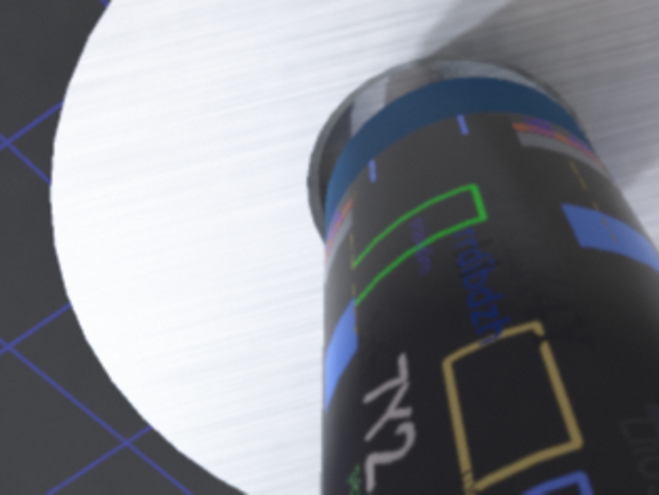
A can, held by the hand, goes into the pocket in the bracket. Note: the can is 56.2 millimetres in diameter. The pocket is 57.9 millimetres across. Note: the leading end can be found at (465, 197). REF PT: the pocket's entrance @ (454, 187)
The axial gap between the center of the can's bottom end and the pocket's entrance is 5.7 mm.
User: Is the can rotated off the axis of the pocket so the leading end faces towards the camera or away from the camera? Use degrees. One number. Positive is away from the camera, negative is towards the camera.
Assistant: 1
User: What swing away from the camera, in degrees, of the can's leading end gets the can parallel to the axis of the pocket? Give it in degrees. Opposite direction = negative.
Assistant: -1
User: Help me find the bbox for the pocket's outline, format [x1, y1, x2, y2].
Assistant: [317, 64, 586, 299]
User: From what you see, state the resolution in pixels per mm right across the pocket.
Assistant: 4.7
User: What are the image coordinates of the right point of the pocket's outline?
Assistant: (586, 183)
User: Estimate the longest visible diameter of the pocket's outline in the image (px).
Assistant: 270 px
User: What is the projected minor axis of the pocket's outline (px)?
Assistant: 234 px
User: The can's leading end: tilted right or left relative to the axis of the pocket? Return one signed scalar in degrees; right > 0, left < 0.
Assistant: -8
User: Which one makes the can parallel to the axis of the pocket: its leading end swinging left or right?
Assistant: right
